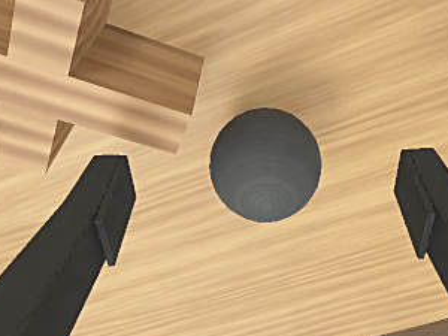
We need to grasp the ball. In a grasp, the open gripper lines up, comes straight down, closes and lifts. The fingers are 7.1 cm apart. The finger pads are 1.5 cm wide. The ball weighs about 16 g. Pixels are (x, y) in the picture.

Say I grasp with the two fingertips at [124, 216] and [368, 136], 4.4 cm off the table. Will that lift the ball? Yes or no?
No
